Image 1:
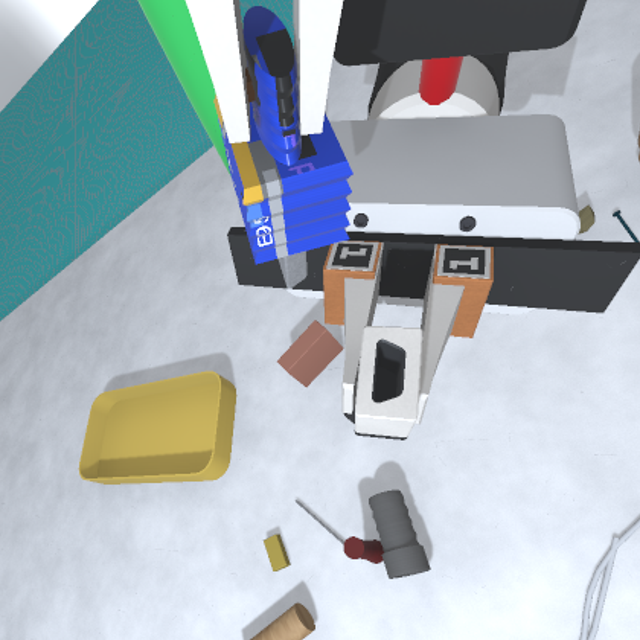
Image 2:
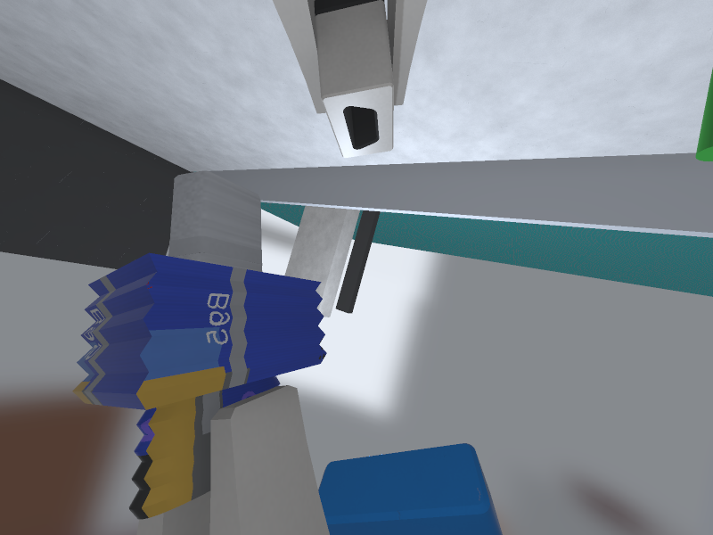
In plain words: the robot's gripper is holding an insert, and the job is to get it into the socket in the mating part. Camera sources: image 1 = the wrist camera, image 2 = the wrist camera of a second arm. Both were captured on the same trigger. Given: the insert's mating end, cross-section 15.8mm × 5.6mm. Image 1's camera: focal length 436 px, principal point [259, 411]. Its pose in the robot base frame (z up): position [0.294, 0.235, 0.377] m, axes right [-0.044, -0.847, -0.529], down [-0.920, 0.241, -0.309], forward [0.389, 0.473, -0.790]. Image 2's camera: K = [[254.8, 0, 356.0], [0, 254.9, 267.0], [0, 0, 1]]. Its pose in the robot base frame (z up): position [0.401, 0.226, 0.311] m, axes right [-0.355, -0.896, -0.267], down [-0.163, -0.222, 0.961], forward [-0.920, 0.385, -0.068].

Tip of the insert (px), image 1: [291, 263]
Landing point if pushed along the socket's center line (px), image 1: [300, 303]
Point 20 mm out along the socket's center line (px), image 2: [370, 204]
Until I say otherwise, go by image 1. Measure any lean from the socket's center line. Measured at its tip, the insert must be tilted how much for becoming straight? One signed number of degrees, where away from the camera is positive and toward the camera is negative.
+8°
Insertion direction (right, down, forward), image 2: [-0.09, -0.99, 0.09]
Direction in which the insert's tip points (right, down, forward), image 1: [0.14, 0.40, 0.90]
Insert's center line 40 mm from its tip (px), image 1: [272, 85]
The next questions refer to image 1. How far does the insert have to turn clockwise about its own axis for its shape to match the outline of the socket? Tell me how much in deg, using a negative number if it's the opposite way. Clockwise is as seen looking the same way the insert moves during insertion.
+22
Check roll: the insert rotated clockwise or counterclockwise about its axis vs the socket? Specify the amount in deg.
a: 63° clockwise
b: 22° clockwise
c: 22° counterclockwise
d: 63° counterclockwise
c
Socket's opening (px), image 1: [389, 371]
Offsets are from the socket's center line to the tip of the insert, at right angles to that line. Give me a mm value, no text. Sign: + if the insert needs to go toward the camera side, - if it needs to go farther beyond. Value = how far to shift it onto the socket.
22
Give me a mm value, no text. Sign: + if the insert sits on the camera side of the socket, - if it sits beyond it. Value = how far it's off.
-22
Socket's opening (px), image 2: [363, 129]
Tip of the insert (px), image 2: [227, 189]
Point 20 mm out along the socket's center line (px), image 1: [396, 338]
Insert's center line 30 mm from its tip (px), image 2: [224, 354]
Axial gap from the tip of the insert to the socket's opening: 20 mm
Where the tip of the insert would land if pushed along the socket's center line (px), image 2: [223, 92]
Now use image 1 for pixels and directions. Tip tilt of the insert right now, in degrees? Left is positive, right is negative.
+4°
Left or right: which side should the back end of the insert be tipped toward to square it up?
Left
